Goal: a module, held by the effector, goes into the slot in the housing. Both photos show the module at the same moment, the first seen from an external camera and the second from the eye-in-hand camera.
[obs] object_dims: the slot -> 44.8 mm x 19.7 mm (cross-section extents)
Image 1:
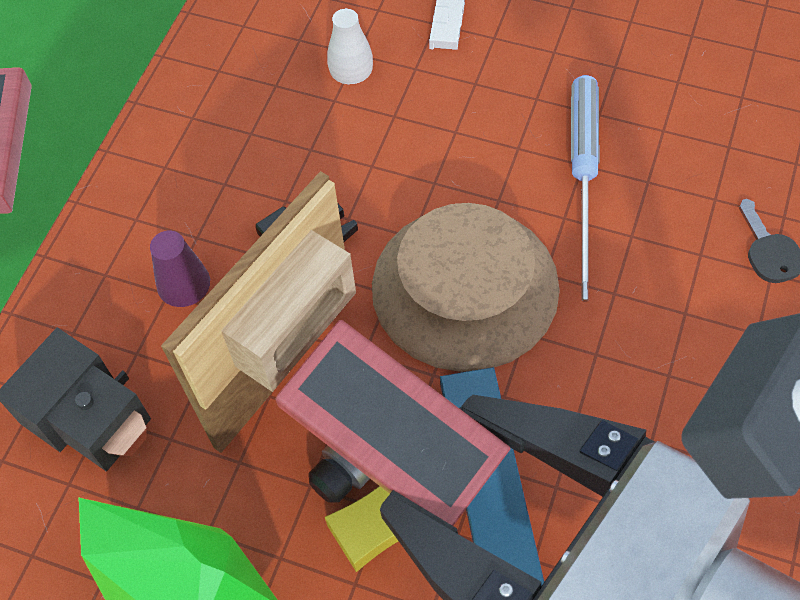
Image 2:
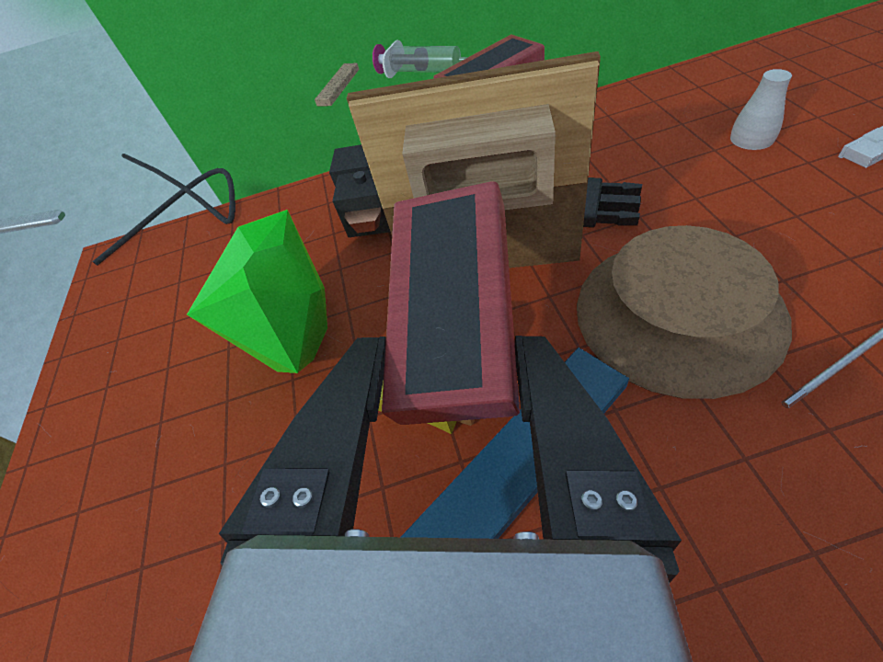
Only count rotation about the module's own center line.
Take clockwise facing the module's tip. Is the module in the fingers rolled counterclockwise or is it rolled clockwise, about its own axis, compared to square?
Clockwise
